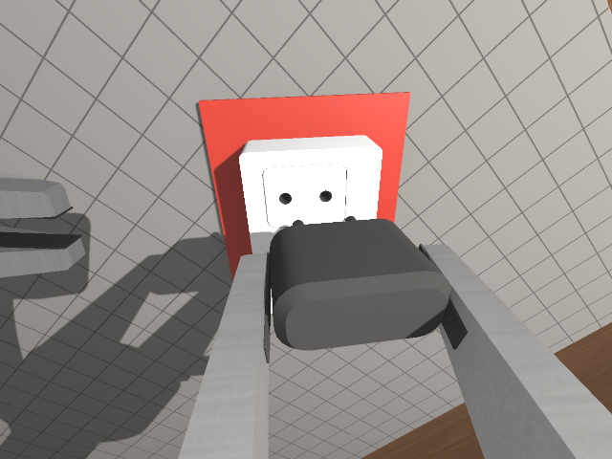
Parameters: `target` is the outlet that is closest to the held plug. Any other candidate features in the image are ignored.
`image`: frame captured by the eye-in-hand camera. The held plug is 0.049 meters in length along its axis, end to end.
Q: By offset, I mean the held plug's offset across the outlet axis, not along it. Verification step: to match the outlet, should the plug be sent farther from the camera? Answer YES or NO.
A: YES

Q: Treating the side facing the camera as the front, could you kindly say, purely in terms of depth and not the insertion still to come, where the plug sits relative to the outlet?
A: In front of it

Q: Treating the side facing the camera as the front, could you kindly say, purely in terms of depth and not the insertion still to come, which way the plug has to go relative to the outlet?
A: Toward the back

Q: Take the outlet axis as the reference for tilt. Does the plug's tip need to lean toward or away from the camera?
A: It needs to lean toward the camera.

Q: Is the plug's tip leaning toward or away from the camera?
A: It's leaning away from the camera.

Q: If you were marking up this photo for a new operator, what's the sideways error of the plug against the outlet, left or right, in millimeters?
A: Right, 5 mm

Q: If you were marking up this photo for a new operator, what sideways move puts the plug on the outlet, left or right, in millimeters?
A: Left, 5 mm

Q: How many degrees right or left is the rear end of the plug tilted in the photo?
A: 4° right.

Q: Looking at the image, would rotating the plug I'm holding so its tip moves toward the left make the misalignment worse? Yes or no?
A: Yes

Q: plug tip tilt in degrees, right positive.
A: -4
